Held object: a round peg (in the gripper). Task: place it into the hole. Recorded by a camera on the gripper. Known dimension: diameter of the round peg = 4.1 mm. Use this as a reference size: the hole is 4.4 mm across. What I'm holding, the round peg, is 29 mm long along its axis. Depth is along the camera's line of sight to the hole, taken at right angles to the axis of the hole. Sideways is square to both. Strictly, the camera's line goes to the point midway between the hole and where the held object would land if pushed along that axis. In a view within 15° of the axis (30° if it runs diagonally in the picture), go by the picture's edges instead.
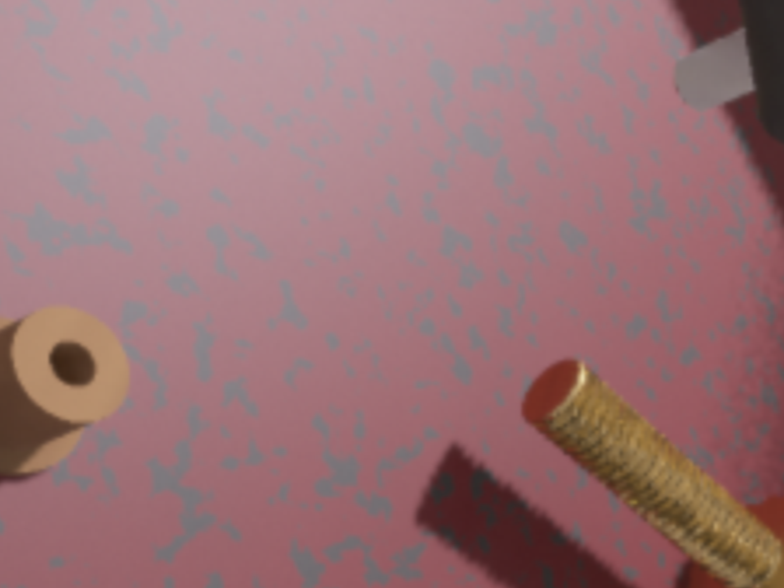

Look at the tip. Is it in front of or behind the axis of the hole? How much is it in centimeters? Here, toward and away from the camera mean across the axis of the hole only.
behind, 0.04 cm

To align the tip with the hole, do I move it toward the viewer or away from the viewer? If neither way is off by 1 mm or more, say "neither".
neither
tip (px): (686, 87)
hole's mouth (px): (73, 364)
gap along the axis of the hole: 6.90 cm
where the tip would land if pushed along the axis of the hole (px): (79, 367)
